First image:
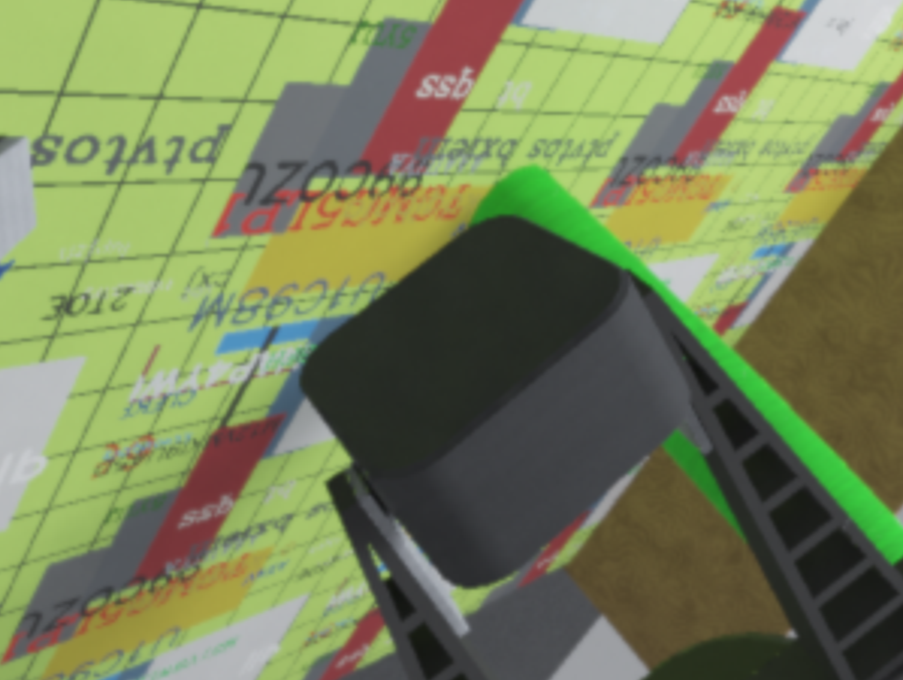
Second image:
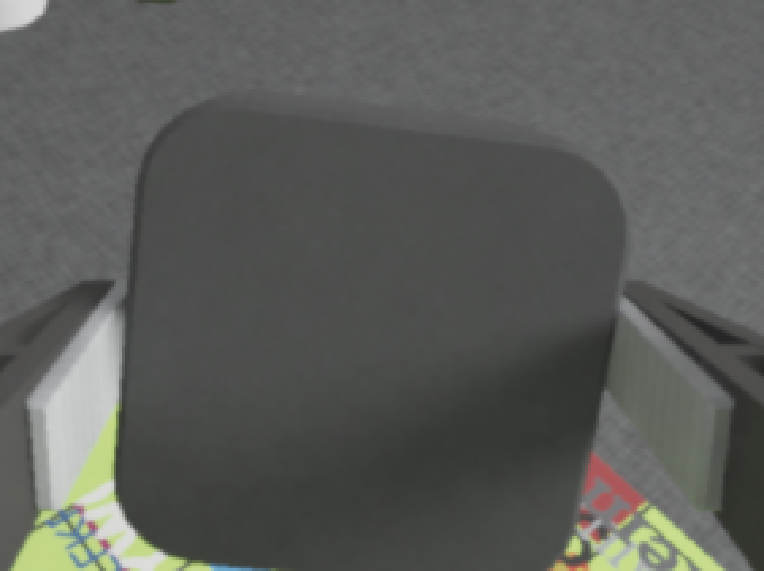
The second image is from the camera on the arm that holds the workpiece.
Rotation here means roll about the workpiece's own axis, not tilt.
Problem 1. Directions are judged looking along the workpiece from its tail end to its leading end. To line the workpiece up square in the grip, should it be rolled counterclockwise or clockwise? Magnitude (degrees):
Counterclockwise, 7 degrees
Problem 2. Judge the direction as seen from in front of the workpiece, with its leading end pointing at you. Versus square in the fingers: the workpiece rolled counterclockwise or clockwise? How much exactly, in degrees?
Counterclockwise, 7 degrees
